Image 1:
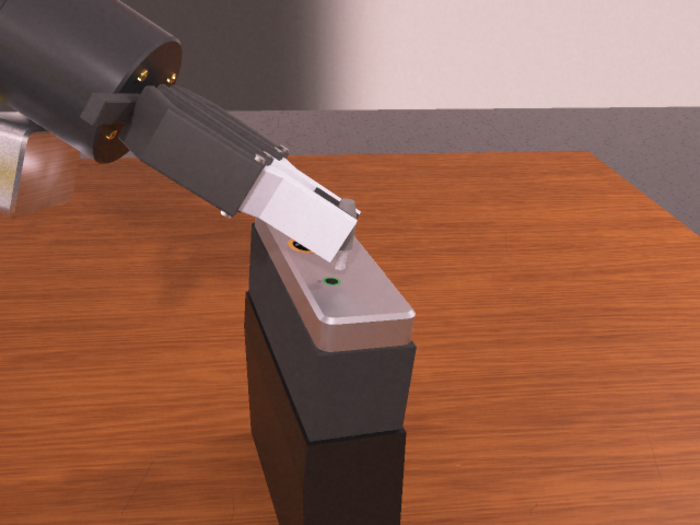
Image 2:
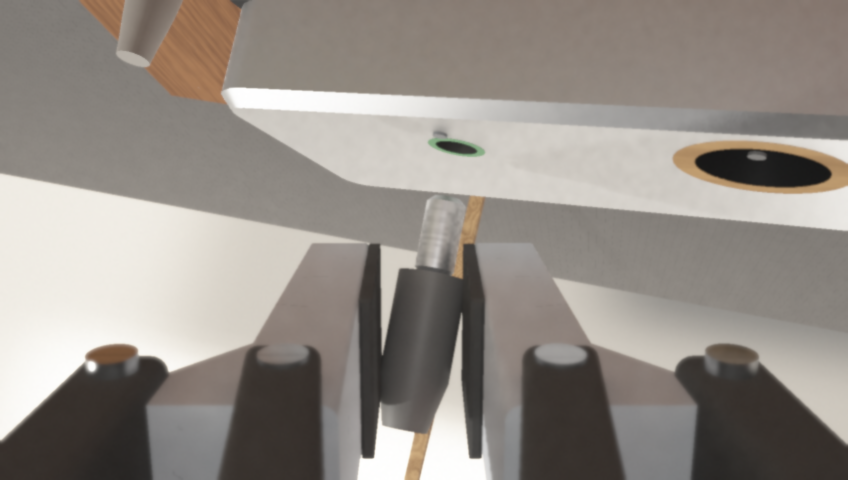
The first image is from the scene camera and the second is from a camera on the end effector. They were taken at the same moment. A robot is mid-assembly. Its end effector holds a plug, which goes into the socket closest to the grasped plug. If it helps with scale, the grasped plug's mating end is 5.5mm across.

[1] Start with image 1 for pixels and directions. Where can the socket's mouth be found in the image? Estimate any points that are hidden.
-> (331, 281)
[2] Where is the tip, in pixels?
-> (338, 268)
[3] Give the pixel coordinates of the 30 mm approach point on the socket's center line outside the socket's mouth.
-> (338, 219)
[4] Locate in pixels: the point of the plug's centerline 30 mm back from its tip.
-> (347, 205)
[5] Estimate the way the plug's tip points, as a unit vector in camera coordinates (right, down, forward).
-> [-0.12, 0.90, 0.42]
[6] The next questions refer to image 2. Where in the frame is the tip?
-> (447, 198)
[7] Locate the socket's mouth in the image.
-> (456, 147)
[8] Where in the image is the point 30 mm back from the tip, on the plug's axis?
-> (407, 413)
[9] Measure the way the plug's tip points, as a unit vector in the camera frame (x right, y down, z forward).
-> [0.19, -0.97, 0.15]
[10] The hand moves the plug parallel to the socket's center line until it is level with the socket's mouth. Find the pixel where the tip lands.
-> (456, 152)
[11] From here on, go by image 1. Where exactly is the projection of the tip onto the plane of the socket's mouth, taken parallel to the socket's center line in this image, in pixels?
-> (337, 282)
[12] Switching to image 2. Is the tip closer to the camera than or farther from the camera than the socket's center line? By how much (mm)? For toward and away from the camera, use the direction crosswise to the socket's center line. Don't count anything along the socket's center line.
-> farther, 2.6 mm
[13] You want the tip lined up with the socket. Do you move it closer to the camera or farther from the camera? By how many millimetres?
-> closer, 2.6 mm
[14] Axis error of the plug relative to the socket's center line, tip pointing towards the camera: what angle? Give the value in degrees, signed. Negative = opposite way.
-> 1
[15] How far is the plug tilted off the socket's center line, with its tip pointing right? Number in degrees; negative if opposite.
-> -1
